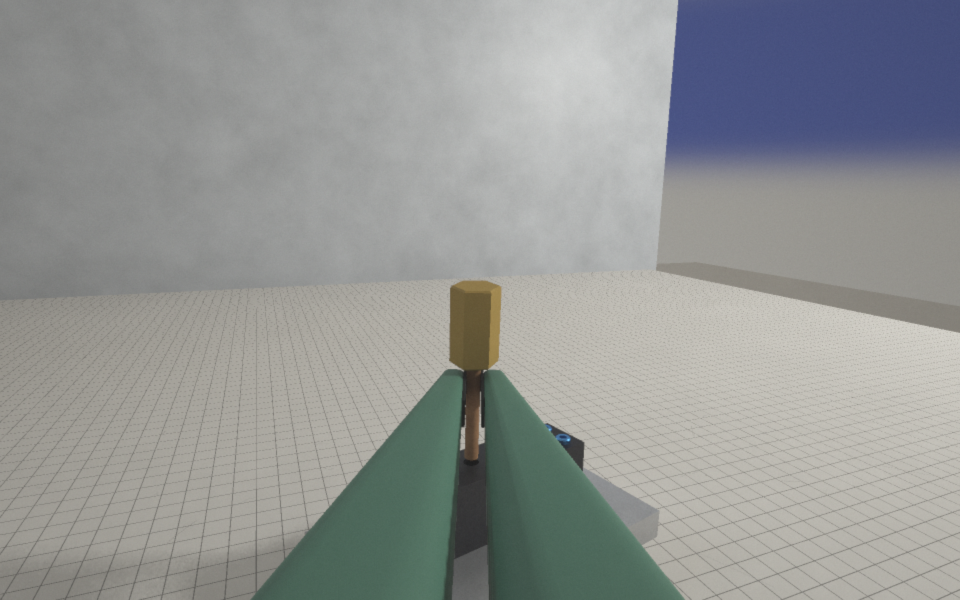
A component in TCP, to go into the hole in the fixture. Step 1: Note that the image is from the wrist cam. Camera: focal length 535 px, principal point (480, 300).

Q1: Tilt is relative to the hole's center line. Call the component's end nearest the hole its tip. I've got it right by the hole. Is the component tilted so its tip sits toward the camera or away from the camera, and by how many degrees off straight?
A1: Tip away from the camera, 5°
